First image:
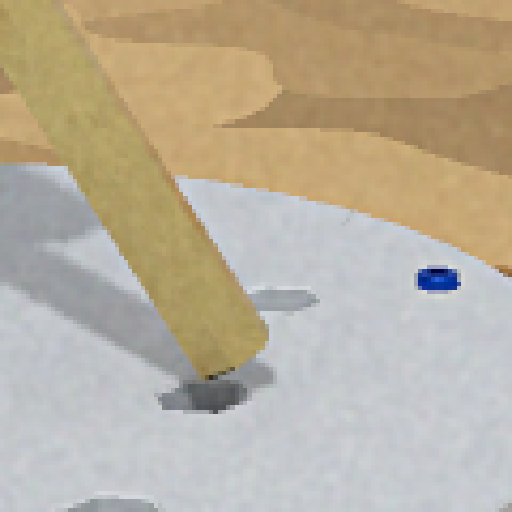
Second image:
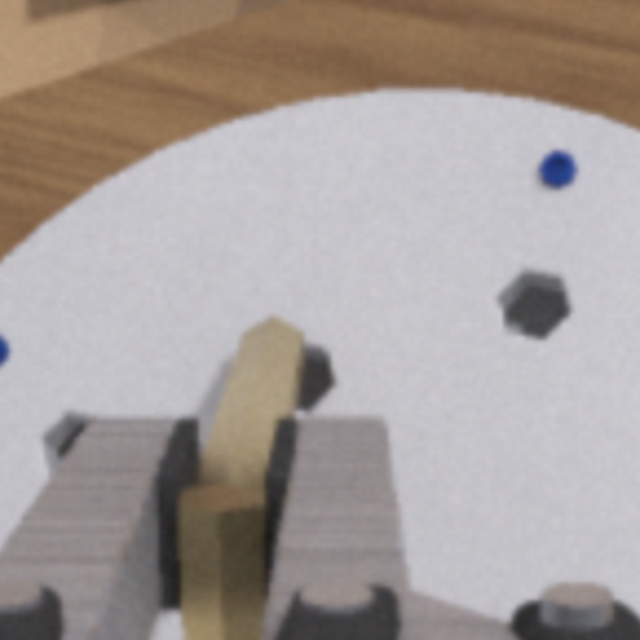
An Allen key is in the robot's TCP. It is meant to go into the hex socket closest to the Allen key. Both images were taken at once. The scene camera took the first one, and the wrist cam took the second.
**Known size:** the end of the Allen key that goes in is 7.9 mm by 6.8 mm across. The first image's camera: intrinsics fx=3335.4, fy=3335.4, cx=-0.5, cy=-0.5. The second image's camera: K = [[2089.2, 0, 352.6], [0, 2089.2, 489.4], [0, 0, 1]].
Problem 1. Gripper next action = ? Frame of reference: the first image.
Swing the Allen key's top 31° right and 7° toward the camera, pivoting on its lower end. Roll it 17° counterclockwise, as seen from its top. Move the Allen key 3.3 mm left and 0.6 mm toward the camera. Then push it straight in.
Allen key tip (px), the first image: (238, 359)
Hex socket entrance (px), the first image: (202, 395)
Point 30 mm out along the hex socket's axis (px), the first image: (194, 67)
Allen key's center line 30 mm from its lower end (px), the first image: (57, 74)
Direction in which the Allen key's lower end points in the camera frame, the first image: [0.54, 0.84, 0.06]
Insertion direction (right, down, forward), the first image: [0.04, 0.97, 0.23]
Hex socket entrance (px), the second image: (298, 376)
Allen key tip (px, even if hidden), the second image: (273, 348)
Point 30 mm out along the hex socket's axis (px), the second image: (227, 296)
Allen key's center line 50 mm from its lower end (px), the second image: (241, 476)
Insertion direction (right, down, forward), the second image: [0.21, 0.21, 0.95]
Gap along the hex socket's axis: 3.1 mm
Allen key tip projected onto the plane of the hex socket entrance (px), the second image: (280, 355)
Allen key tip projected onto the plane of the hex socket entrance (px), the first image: (239, 392)
